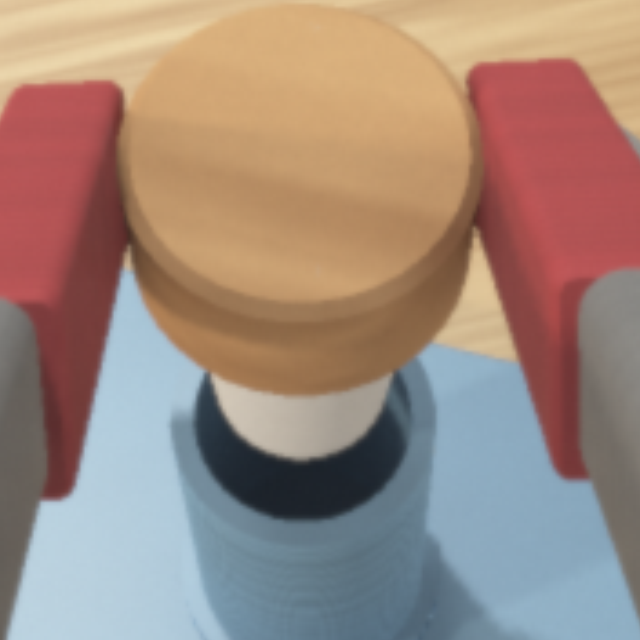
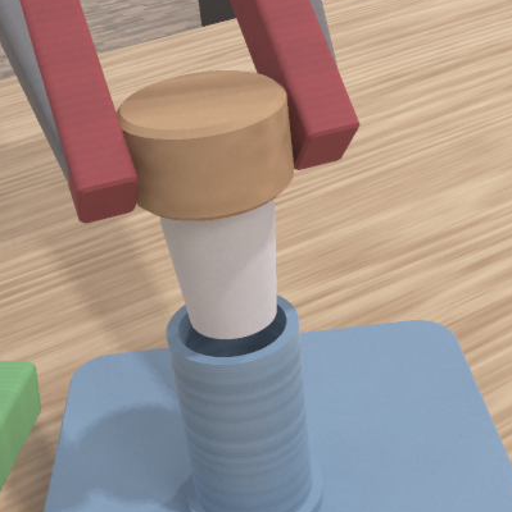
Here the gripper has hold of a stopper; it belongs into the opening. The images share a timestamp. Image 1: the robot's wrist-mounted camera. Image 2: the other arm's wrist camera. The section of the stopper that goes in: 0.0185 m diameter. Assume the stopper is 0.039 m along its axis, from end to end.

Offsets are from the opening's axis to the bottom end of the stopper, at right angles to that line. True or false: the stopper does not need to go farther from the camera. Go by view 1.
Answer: True
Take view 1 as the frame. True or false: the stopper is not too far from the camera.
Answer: False
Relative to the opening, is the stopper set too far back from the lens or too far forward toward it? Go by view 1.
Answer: Too far back from the lens, 2 mm.
